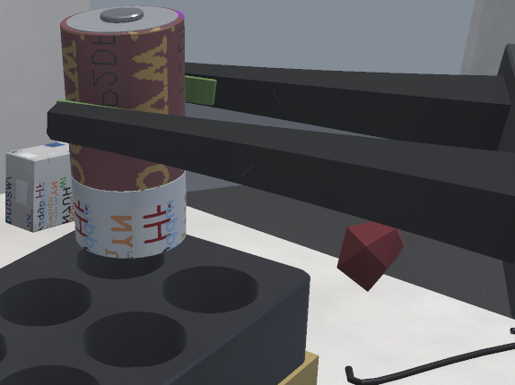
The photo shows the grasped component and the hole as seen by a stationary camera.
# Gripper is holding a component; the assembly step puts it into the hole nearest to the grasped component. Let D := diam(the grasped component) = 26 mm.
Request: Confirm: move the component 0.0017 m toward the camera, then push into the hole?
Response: Yes. It's already straight, so go ahead.
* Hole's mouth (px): x=134, y=338
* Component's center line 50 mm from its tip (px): x=121, y=18
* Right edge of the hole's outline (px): x=188, y=336
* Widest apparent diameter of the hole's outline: 107 px
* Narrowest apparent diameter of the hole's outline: 56 px
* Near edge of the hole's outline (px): x=135, y=367
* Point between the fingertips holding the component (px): x=76, y=93
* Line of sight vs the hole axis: 58°
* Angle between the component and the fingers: 97°
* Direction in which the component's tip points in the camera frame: [0.07, 0.87, 0.49]
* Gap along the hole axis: 0.0278 m
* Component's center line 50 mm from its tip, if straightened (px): x=121, y=18
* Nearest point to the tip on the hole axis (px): x=130, y=237
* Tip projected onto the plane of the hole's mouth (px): x=134, y=334
